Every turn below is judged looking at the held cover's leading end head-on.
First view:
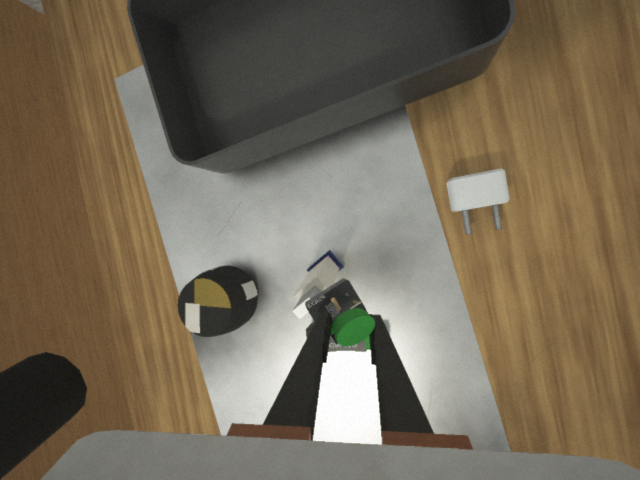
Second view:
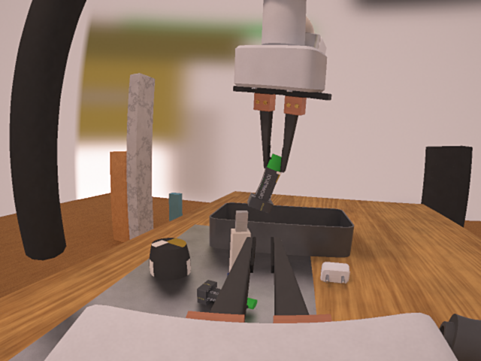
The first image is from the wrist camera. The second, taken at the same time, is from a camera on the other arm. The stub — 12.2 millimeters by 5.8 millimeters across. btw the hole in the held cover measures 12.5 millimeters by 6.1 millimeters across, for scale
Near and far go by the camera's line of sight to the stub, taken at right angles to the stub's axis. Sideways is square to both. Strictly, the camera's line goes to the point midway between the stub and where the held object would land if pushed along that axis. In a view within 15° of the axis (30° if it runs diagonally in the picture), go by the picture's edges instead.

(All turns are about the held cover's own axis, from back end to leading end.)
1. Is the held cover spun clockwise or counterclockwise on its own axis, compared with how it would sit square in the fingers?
clockwise
